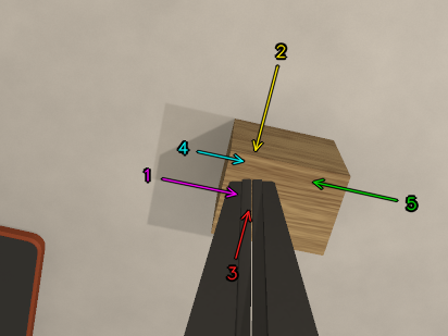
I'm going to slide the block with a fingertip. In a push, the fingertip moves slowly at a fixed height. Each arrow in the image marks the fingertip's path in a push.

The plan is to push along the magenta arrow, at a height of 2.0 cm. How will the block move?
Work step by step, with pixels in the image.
The push goes from (162, 178) to (235, 194).
In the image, it goes mostly right.
The center of mass is at (276, 183).
The push's line passes below the center of mass.
Pushing right, below the center of mass, turns it counterclockwise.
Answer: It slides, and turns counterclockwise by about 15° (seen from above).
